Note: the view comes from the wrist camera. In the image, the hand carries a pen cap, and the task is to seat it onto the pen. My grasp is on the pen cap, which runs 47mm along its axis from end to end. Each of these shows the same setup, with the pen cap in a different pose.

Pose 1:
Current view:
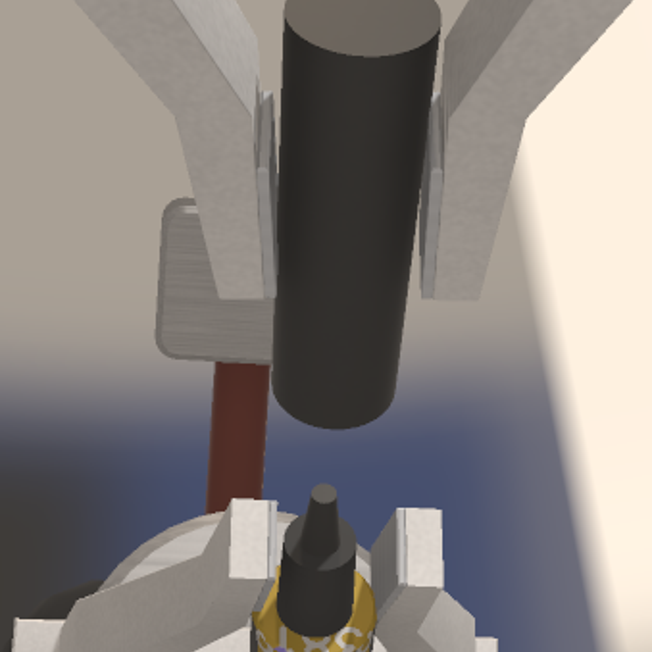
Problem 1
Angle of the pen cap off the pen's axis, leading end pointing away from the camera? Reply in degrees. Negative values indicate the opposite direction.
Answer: 0
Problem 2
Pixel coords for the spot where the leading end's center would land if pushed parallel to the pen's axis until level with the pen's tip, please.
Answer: (324, 495)

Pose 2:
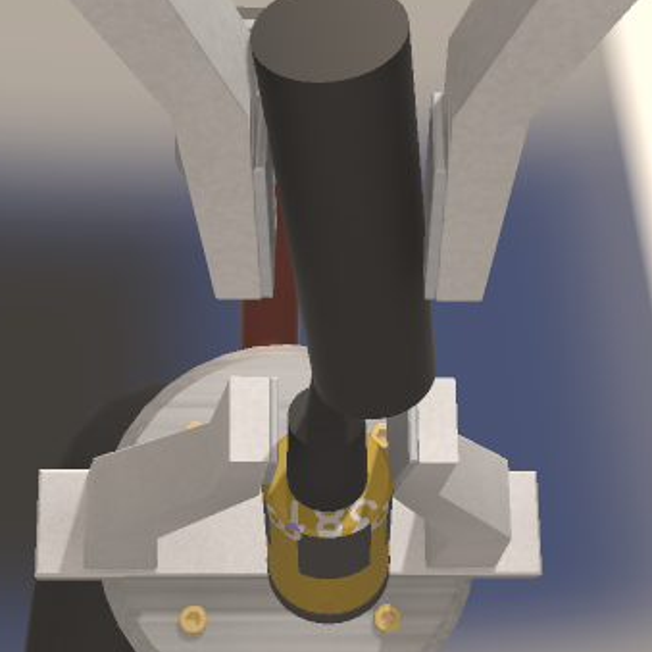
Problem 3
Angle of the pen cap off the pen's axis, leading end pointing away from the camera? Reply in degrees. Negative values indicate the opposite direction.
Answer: -4
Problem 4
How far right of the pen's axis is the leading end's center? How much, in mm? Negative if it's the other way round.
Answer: 5.4
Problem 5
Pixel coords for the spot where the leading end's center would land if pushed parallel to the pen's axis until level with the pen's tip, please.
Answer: (374, 376)

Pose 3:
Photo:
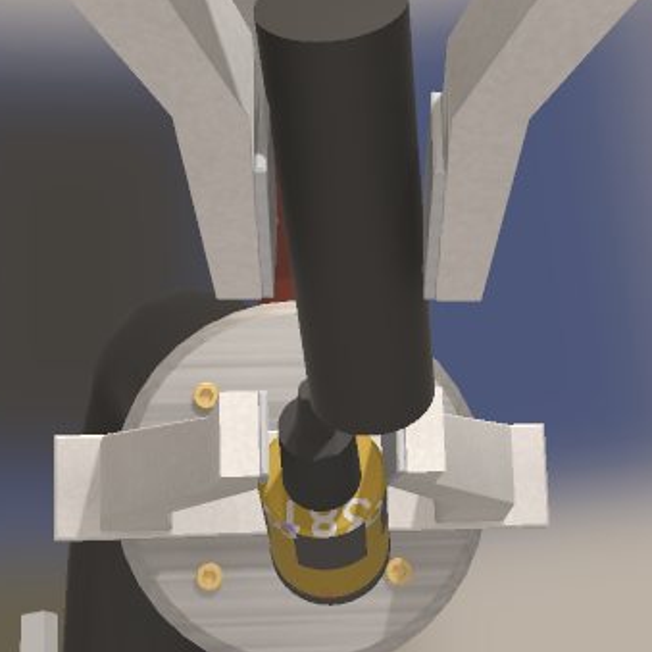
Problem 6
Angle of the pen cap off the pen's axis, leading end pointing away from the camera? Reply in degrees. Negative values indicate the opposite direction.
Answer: -19
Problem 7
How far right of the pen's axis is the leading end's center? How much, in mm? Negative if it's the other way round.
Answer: 6.7
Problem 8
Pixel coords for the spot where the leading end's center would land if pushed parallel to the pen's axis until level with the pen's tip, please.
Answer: (373, 412)

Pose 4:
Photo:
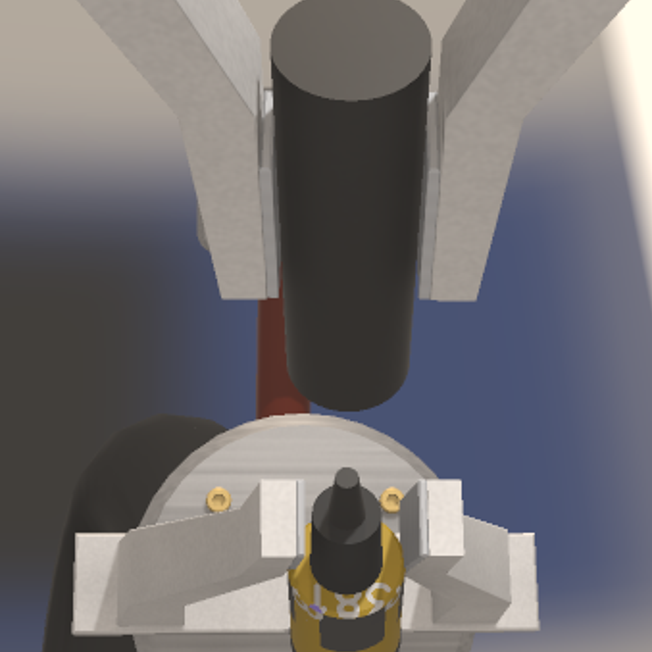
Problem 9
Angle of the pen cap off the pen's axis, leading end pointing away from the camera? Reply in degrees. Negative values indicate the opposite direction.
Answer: 0
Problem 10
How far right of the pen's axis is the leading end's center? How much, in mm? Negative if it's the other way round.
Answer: 0.0
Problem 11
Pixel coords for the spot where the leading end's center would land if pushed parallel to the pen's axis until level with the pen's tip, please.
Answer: (346, 477)

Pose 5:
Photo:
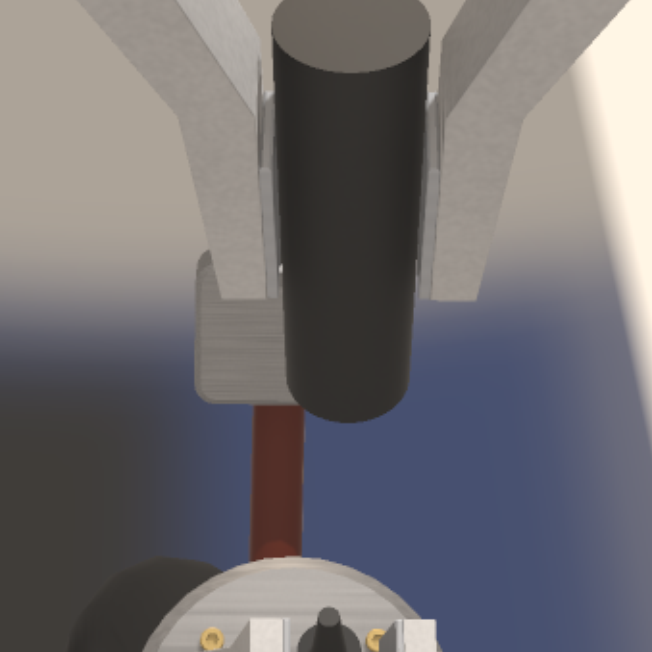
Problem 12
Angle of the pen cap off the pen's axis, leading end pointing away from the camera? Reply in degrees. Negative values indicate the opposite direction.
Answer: 0
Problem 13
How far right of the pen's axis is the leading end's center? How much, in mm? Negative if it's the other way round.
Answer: 2.3
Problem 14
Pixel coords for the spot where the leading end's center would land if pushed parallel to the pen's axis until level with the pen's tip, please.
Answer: (345, 611)

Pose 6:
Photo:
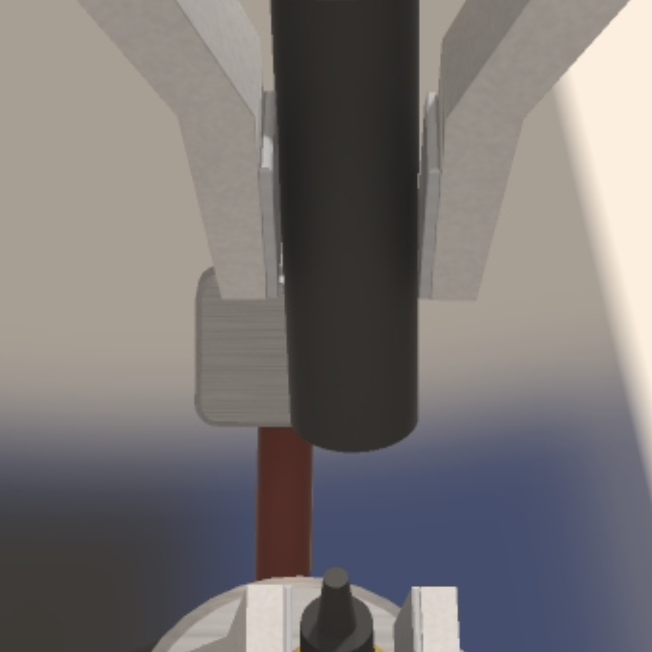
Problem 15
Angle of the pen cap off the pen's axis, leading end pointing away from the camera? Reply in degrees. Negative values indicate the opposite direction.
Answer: -15
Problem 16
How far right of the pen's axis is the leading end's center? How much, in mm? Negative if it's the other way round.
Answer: 2.3
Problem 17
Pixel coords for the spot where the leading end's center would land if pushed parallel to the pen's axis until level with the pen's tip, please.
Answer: (355, 579)

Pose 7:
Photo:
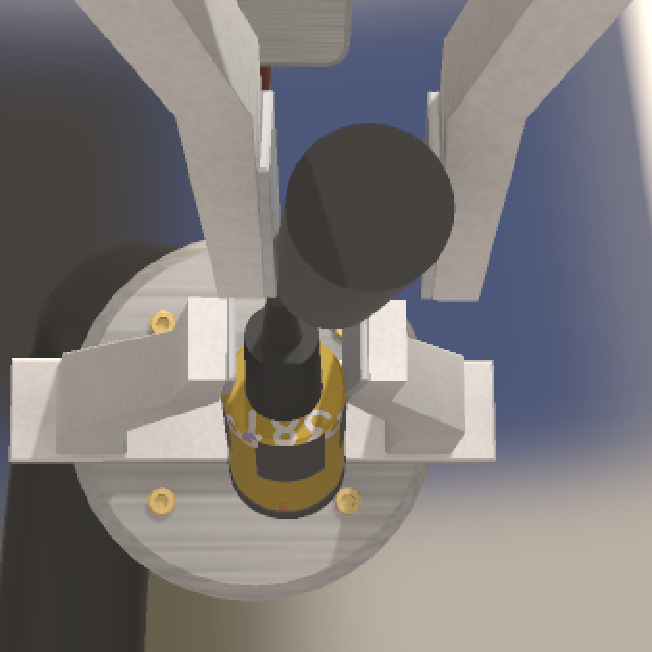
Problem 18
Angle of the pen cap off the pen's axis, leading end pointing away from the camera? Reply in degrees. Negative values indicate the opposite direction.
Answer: 26
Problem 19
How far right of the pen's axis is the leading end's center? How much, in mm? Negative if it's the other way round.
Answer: 6.1
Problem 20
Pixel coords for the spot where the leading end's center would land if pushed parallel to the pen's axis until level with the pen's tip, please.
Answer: (332, 291)
